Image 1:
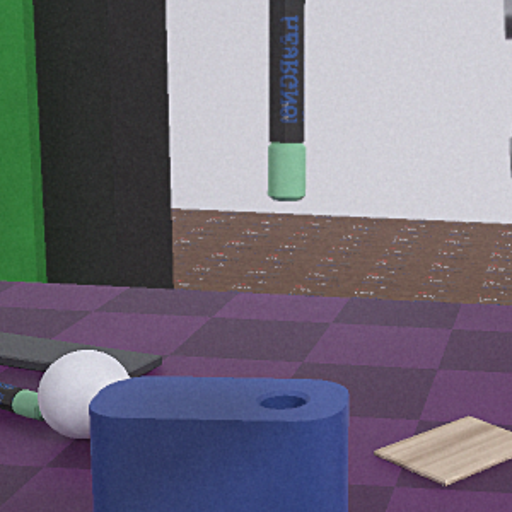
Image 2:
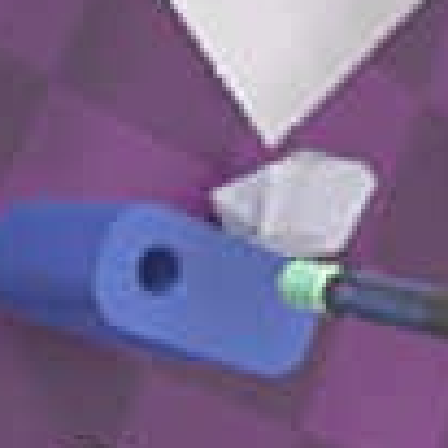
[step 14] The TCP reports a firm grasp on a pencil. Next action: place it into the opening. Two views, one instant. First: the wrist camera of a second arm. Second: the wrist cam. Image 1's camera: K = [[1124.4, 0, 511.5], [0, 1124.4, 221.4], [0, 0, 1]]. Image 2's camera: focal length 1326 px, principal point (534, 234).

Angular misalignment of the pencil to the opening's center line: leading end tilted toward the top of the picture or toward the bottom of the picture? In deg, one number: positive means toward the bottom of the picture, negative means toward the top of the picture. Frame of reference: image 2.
-4

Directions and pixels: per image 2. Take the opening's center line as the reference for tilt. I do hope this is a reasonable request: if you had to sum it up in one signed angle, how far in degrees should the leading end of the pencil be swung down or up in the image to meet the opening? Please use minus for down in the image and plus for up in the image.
-4°

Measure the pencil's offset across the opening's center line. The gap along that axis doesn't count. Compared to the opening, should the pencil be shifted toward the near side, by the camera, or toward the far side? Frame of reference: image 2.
Toward the far side, 1.0 mm.

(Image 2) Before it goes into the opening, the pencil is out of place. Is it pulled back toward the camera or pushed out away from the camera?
Pulled back

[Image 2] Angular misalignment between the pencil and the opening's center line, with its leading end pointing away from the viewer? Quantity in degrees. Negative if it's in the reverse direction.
+1
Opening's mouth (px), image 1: (283, 399)
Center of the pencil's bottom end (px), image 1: (286, 199)
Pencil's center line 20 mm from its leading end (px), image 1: (287, 103)
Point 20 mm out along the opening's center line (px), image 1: (282, 310)
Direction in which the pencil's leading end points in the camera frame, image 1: [-0.03, 0.99, 0.13]
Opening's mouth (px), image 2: (162, 271)
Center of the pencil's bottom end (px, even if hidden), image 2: (294, 283)
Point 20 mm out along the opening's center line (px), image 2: (220, 276)
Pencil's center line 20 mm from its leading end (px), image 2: (367, 297)
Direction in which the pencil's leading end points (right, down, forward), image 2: [-0.72, -0.10, 0.69]
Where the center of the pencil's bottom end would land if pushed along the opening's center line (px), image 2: (157, 270)
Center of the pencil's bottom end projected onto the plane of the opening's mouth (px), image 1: (287, 399)

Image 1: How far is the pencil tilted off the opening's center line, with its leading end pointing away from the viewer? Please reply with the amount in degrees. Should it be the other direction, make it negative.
-4
